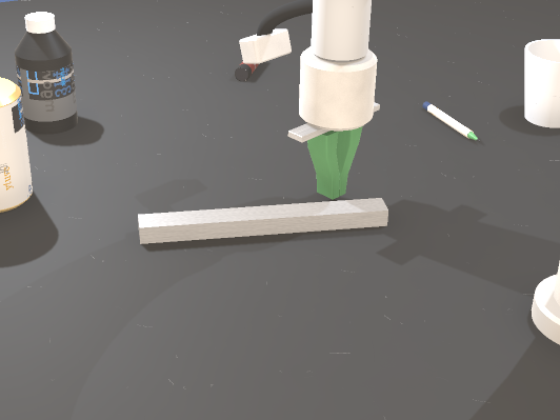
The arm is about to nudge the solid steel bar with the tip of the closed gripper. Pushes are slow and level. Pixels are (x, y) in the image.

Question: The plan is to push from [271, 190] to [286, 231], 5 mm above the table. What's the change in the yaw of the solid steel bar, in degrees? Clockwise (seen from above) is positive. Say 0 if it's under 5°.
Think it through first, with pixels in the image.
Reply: In the image, it goes mostly down.
The center of mass is at [264, 220].
The push's line passes right of the center of mass.
Pushing down, right of the center of mass, turns it clockwise.
Answer: 21
